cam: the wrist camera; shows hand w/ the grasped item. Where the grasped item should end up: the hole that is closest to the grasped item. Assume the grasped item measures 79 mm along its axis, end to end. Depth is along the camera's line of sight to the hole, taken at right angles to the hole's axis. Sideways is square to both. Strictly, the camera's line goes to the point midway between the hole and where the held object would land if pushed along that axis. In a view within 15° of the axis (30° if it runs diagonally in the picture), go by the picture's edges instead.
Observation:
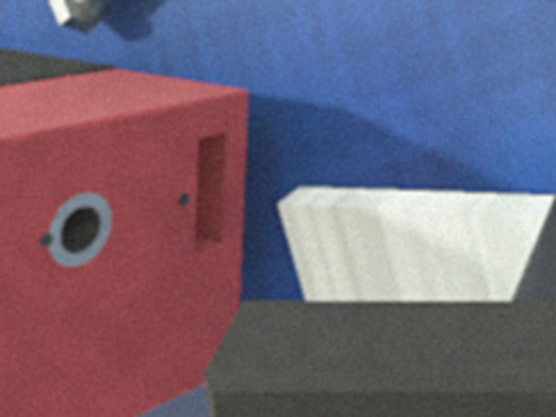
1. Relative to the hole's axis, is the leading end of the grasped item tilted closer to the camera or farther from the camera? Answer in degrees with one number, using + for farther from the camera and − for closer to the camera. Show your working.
If it were straight, the grasped item would be seen about 51° from end-on
It's seen about 47° from end-on
Its tail end leans 51 - 47 = 4° closer to the camera, so its leading end points farther from the camera
So: 4

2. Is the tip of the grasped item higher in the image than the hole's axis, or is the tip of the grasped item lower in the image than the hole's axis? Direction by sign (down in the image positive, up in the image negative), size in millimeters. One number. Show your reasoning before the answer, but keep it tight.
Leading end at [303, 247], hole at [210, 191]
Gap along the axis ≈ 24.2 mm
Pushed straight in, it lands at [190, 221]
Its miss has a component of 34.0 px down in the image
Scale that way ≈ 6.39 px/mm
Offset = 34.0 / 6.39 = 5.3 mm
So: 5.3

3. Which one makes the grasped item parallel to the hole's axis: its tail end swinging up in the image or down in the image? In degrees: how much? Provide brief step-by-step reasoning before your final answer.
Leading end at [303, 247]
30 mm back along its center line: [461, 258]
If it were straight, that would be at [463, 284]
The difference has a component of 25.3 px up in the image
At about 7.33 px/mm, that's 25.3 / 7.33 = 3.5 mm
Its tail end leans asin(3.5 / 30) = 7° that way, so its leading end points down in the image
So: 7 degrees down

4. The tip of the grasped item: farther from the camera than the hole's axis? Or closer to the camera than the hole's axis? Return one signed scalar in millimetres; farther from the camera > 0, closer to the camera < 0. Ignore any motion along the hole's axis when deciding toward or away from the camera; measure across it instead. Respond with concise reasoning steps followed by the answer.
Leading end at [303, 247], hole at [210, 191]
Gap along the axis ≈ 24.2 mm
Pushed straight in, it lands at [190, 221]
Its miss has a component of 10.2 px closer to the camera
Scale that way ≈ 4.37 px/mm
Offset = 10.2 / 4.37 = 2.3 mm
So: -2.3

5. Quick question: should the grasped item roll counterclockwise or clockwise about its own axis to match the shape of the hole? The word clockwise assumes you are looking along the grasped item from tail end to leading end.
Clockwise

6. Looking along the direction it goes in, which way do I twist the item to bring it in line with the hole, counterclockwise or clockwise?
Twist it 16° clockwise.

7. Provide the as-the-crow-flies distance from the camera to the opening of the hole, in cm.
21.5 cm

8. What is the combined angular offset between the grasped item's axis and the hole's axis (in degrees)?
8
